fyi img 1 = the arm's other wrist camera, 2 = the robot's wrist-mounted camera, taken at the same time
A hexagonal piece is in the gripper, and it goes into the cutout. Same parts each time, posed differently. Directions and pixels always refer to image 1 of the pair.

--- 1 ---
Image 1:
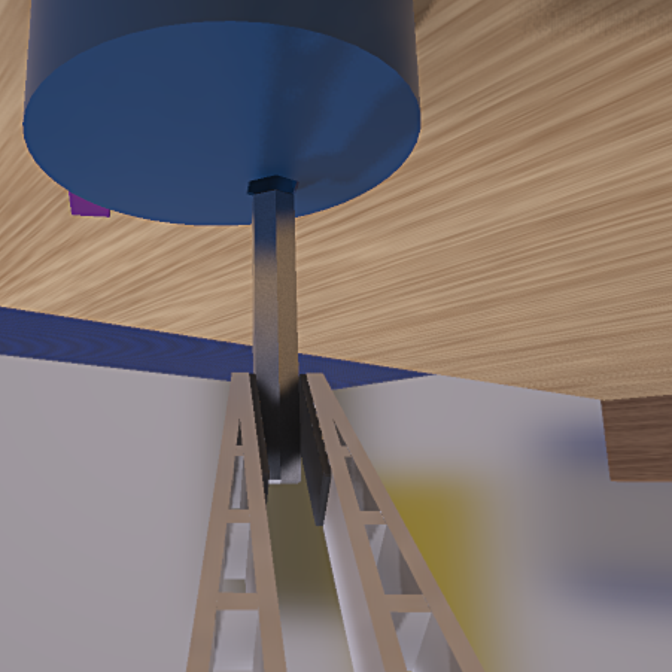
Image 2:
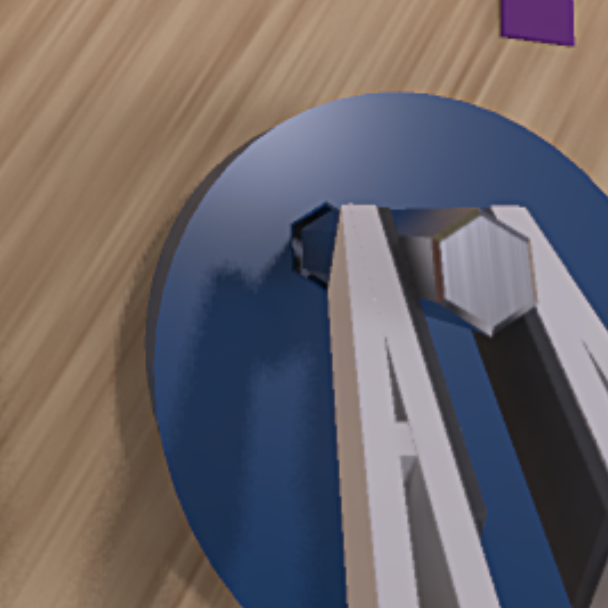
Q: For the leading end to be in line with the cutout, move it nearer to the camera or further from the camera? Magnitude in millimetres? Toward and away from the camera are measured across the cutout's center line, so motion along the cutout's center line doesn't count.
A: 0.0 mm
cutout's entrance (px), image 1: (272, 188)
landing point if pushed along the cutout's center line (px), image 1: (272, 188)
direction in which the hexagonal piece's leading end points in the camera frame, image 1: [0.01, -0.98, 0.21]

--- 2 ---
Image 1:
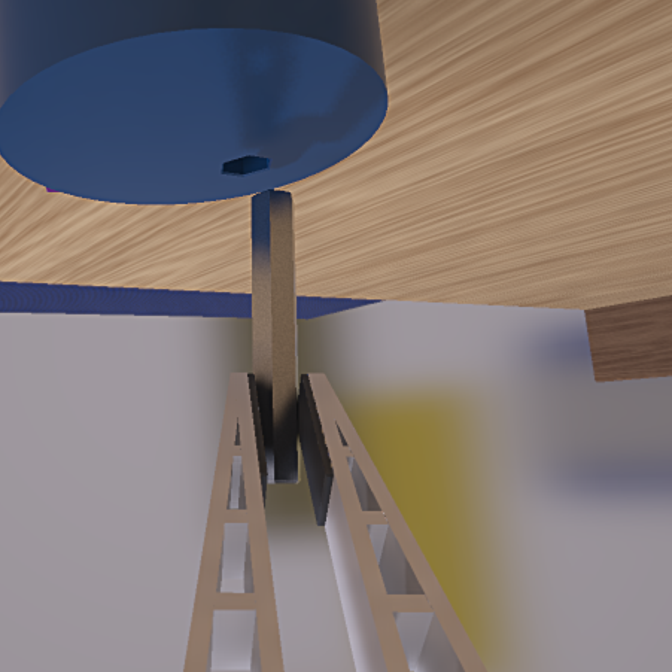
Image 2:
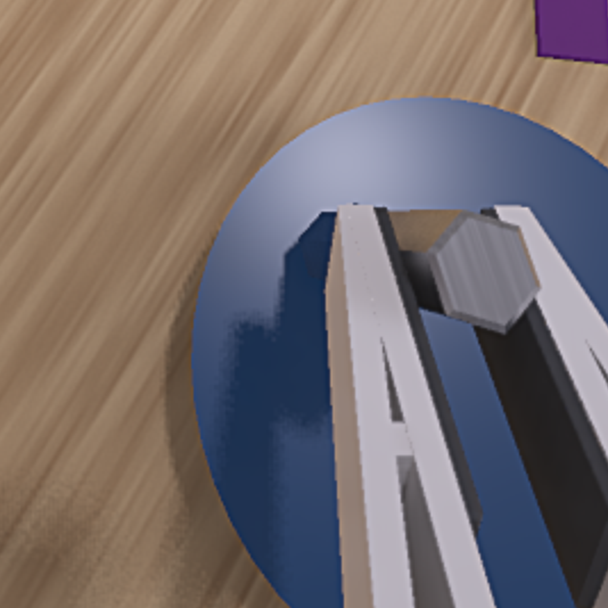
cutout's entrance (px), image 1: (246, 166)
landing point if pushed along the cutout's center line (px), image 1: (269, 163)
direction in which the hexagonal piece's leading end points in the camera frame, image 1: [0.01, -0.98, 0.21]

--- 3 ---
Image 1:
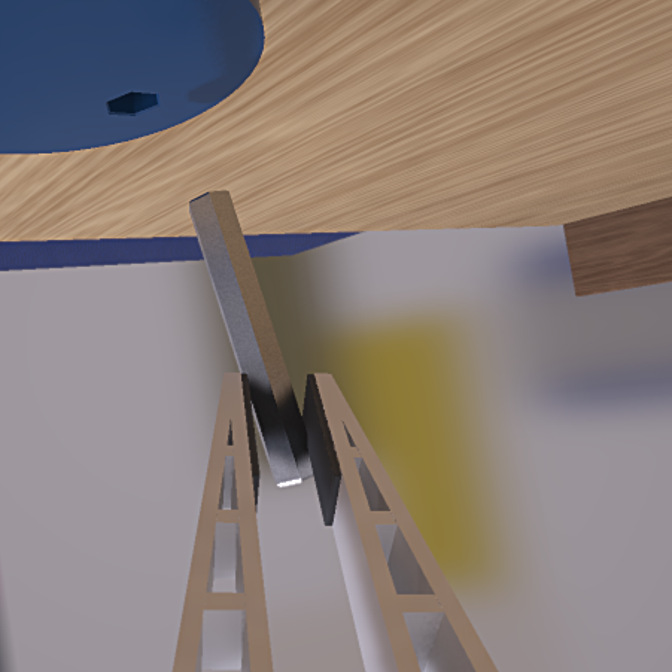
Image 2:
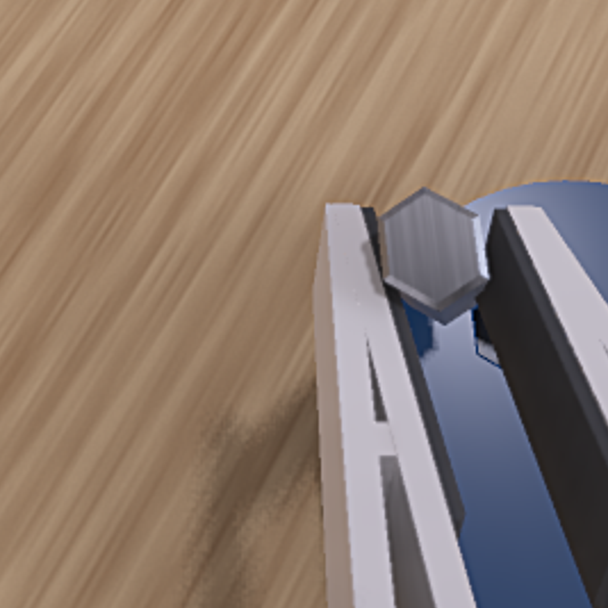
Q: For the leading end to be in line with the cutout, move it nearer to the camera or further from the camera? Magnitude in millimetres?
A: 5.2 mm nearer
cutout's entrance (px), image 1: (133, 104)
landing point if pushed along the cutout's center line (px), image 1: (192, 102)
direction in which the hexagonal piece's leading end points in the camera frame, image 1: [-0.29, -0.95, 0.10]
